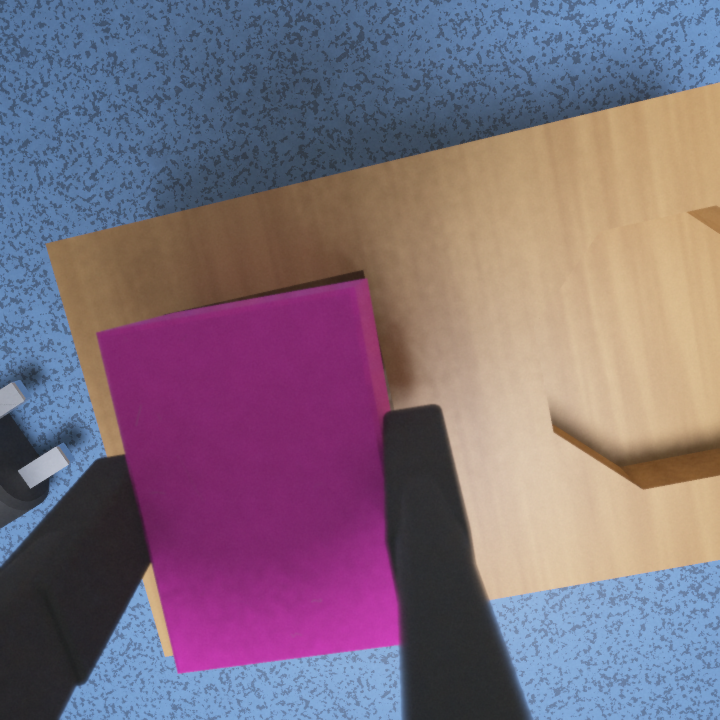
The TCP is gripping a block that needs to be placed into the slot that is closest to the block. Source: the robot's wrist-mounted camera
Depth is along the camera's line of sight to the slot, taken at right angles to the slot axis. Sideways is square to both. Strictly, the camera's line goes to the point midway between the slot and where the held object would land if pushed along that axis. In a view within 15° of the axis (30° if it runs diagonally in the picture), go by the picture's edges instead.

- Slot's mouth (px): (295, 430)
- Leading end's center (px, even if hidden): (297, 430)
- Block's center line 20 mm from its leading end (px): (277, 463)
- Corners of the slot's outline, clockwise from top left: (163, 314), (363, 269), (423, 543), (234, 578)
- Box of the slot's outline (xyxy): [163, 269, 423, 578]
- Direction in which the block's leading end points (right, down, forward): [0.06, -0.16, 0.99]
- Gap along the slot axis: 3.0 mm
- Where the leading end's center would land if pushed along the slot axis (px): (299, 426)
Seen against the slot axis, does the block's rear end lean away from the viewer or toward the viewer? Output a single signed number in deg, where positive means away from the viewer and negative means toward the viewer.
0
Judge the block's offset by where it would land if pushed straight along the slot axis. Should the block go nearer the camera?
No
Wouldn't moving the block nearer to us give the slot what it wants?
No
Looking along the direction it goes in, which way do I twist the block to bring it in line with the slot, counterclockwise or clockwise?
Twist it 2° counterclockwise.
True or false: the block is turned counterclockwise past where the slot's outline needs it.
False
